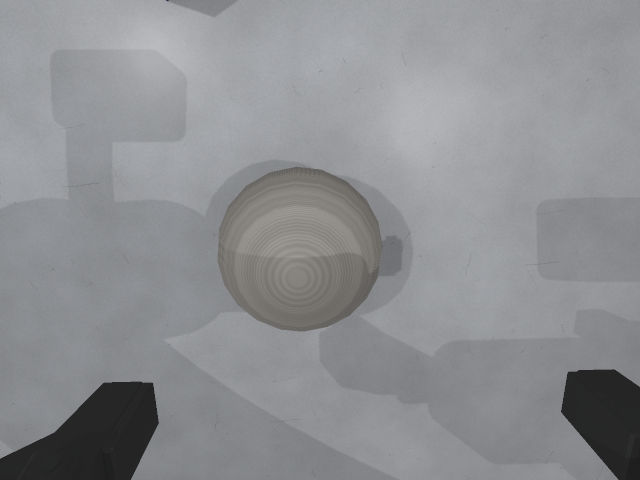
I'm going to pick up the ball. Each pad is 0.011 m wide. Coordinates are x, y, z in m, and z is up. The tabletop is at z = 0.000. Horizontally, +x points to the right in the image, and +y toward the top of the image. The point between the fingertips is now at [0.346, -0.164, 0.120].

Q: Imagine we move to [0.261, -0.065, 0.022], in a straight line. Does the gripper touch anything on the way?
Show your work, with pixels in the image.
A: Path of the gripper's tip: [361, 396] to [108, 3]
Height above the table: 0.120 m to 0.022 m
Nothing is in the way.
Answer: No

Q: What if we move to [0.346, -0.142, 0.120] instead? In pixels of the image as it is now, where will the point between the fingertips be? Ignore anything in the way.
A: [364, 304]

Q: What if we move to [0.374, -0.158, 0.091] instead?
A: [448, 314]

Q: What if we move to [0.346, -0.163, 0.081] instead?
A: [346, 314]

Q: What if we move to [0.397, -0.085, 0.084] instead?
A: [557, 33]

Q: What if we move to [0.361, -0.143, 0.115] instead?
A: [428, 297]

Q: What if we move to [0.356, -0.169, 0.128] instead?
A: [415, 446]
